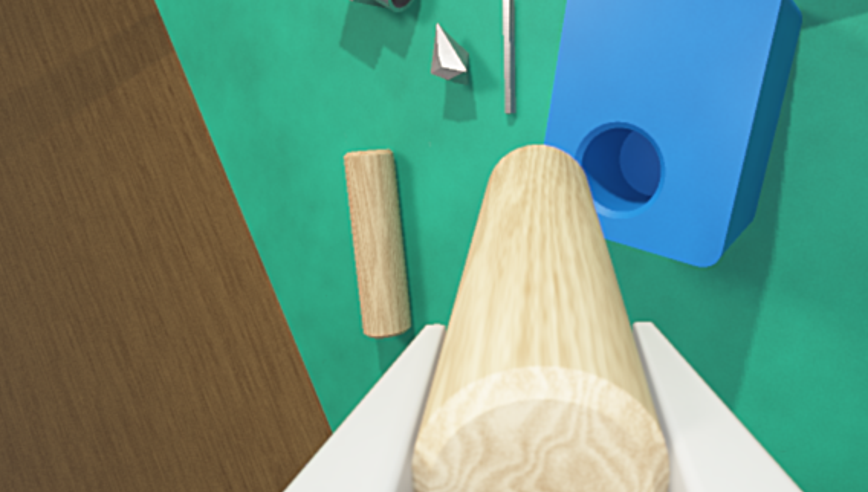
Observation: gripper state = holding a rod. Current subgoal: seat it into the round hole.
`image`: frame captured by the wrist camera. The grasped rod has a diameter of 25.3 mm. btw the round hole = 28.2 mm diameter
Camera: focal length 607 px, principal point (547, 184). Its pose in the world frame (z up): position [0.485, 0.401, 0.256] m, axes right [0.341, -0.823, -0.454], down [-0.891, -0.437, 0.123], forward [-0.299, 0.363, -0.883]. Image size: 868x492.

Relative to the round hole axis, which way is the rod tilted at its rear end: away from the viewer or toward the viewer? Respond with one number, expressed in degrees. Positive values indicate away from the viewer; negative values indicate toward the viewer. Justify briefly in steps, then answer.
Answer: Tip at (538, 192)
50 mm back along its center line: (539, 277)
If it were straight, that would be at (406, 230)
The difference has a component of 92.2 px toward the viewer
At about 4.65 px/mm, that's 92.2 / 4.65 = 19.8 mm
Its rear end leans asin(19.8 / 50) = 23° that way, so its tip points away from the viewer
So: -23

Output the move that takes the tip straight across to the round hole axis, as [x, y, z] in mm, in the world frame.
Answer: [0.2, -0.7, 0.0]

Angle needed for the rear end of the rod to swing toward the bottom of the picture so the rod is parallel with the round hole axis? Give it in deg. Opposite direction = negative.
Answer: -16

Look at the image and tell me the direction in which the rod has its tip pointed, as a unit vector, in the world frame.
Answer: [-0.04, 0.48, -0.87]

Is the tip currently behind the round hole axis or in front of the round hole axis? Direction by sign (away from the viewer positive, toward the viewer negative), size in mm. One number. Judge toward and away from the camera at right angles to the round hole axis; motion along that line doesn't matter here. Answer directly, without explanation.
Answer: 0.6

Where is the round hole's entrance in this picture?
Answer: (617, 170)

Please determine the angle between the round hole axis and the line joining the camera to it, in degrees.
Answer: 21°

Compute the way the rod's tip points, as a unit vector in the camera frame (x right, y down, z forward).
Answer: [-0.02, -0.28, 0.96]

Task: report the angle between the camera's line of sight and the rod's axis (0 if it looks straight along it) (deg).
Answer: 17°

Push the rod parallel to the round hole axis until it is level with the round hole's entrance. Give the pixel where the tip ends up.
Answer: (615, 170)
